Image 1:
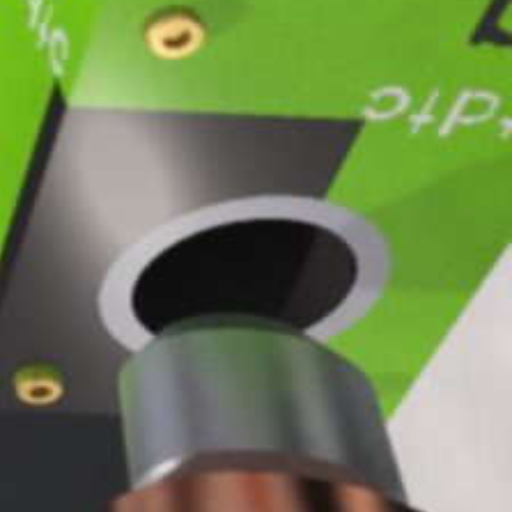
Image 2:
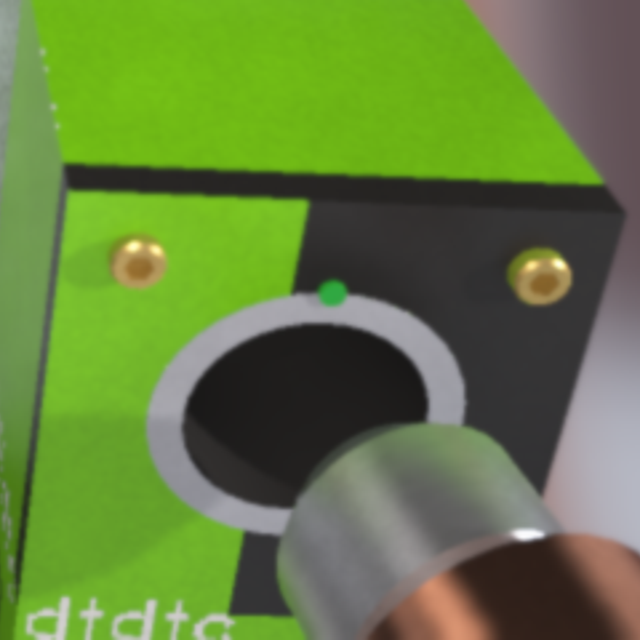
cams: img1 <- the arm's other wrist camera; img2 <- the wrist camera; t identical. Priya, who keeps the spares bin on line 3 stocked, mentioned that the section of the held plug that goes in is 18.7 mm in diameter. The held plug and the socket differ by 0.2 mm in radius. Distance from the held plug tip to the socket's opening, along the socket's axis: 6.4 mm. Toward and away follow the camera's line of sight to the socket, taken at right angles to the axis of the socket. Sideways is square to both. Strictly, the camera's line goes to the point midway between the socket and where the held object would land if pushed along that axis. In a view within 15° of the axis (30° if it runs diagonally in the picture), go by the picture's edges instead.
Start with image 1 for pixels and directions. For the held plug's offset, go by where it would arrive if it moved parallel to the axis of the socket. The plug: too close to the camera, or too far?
Too close
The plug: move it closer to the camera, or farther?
Farther
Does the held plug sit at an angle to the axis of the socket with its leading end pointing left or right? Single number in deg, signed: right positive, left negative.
11
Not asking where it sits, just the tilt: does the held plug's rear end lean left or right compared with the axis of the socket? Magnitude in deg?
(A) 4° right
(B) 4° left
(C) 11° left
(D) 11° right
C
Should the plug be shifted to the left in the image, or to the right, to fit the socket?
It should be shifted to the right.
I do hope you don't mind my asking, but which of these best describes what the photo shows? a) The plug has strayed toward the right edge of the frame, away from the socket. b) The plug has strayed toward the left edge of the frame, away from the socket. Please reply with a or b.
b
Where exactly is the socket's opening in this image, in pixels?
(242, 287)
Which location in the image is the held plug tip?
(236, 358)
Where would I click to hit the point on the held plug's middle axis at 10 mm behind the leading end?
(265, 496)
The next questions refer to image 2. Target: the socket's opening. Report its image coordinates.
(304, 418)
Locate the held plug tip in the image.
(377, 498)
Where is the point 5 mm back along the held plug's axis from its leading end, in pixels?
(418, 561)
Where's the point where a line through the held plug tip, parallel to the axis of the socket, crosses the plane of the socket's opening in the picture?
(347, 421)
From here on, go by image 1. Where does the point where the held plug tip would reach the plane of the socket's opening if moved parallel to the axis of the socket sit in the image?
(205, 284)
